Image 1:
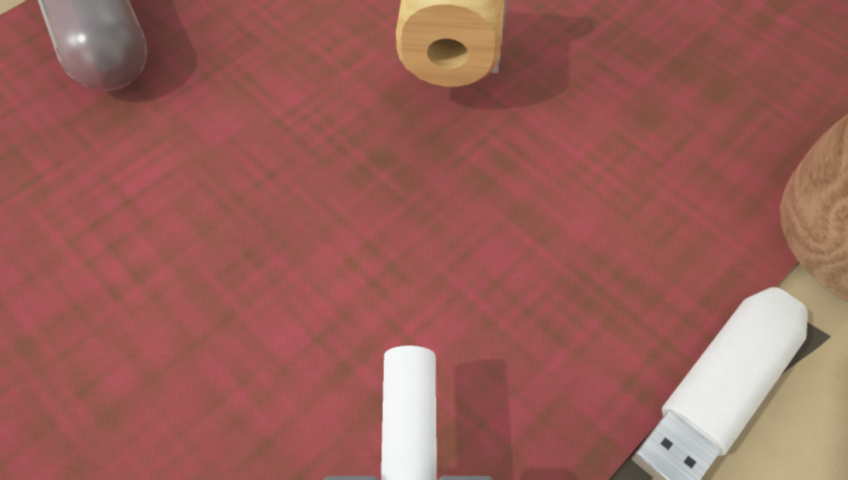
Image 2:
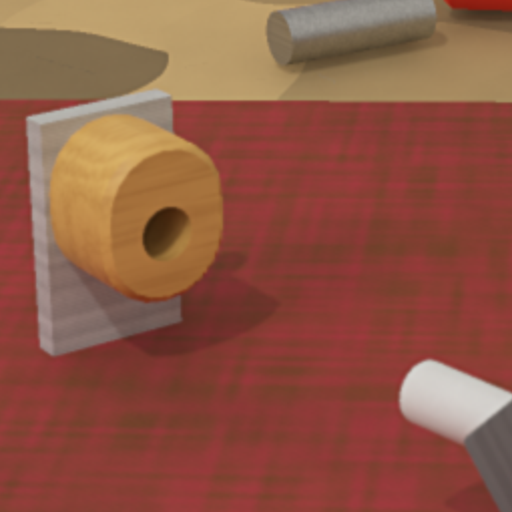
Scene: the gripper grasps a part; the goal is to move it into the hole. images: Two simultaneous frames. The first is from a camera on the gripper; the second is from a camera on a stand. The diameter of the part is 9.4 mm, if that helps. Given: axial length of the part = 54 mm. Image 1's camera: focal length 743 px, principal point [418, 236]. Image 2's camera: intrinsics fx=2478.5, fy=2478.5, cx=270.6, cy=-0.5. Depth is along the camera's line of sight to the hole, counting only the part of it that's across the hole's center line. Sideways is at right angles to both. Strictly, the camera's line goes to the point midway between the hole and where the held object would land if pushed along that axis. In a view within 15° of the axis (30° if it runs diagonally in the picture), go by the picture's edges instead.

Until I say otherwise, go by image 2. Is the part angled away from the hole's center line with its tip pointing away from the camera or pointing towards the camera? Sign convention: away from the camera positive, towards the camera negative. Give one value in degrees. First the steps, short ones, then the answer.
Tip at [424, 391]
10 mm back along its center line: [471, 412]
If it were straight, that would be at [465, 415]
The difference has a component of 4.1 px away from the camera
At about 5.14 px/mm, that's 4.1 / 5.14 = 0.8 mm
Its back end leans asin(0.8 / 10) = 5° that way, so its tip points towards the camera
Final answer: -5

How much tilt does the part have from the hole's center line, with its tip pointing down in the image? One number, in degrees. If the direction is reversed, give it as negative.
4

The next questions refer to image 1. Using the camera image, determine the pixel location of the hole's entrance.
[447, 53]

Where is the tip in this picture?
[409, 355]

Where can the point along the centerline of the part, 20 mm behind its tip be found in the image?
[409, 465]

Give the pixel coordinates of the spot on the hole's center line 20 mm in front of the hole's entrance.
[439, 120]

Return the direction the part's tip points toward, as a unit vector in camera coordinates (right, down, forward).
[0.00, -0.86, 0.51]

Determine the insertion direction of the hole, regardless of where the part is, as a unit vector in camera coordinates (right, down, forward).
[0.11, -0.86, 0.50]

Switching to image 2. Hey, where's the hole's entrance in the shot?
[167, 234]

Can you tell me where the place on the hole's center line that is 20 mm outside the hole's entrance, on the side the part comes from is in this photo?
[229, 268]

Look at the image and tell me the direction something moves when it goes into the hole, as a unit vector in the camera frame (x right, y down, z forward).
[-0.54, -0.21, 0.81]

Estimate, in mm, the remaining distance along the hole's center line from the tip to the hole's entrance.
74.1 mm

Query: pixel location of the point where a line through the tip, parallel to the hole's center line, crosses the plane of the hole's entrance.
[165, 245]

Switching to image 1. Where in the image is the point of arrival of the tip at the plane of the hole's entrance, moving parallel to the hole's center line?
[445, 59]

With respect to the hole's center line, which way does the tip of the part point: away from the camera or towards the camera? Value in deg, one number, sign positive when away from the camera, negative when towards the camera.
1

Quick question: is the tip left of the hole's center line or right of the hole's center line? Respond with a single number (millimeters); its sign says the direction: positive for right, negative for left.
-0.3
